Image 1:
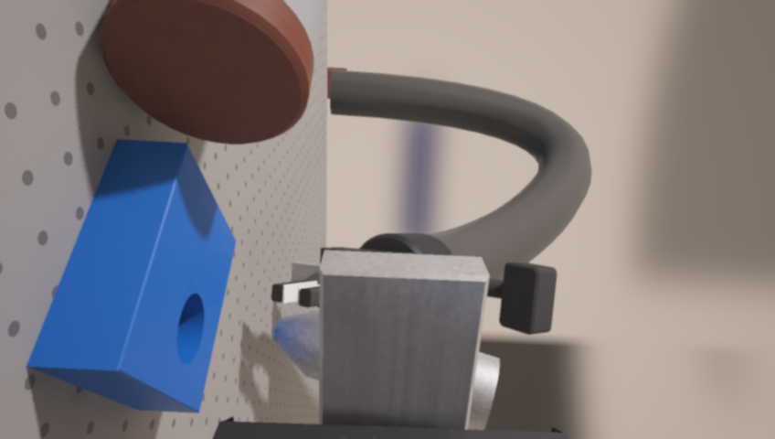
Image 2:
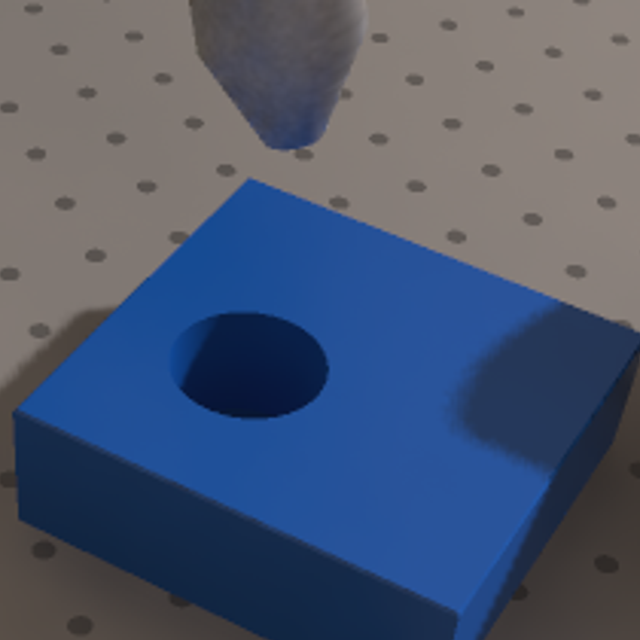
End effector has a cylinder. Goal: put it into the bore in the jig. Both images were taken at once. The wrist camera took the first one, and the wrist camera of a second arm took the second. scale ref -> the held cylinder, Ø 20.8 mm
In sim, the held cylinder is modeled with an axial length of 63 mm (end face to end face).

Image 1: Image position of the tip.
(279, 328)

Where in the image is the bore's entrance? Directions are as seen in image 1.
(191, 328)

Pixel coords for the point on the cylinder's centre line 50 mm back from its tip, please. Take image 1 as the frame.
(443, 381)

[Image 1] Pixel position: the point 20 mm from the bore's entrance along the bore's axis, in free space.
(255, 331)

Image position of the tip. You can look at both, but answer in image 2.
(293, 137)

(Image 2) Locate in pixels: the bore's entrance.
(248, 364)

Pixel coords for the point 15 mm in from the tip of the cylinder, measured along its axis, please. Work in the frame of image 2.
(279, 14)

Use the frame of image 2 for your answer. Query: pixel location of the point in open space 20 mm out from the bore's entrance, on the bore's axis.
(260, 241)

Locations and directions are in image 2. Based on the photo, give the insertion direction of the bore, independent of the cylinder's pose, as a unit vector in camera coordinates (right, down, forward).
[-0.05, 0.60, 0.80]

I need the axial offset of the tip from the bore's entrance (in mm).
29.2 mm

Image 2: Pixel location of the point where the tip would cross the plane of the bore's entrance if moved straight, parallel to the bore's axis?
(273, 322)

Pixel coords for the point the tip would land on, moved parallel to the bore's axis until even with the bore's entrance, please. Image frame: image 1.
(180, 323)

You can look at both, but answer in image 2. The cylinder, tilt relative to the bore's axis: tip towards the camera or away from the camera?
Towards

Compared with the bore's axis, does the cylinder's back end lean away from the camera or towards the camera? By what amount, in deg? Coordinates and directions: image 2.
Away, 10°

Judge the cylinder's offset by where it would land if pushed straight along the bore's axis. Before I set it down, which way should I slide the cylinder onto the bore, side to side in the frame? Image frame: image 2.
Left

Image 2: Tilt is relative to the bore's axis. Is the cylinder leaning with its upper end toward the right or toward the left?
Its upper end is leaning toward the left.

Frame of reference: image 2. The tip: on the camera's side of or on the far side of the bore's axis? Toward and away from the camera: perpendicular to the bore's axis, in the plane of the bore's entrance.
Far side

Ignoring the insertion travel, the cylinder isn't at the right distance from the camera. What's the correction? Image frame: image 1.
Move it farther from the camera.

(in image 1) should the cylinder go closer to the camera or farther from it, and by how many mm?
farther from the camera, 9.4 mm
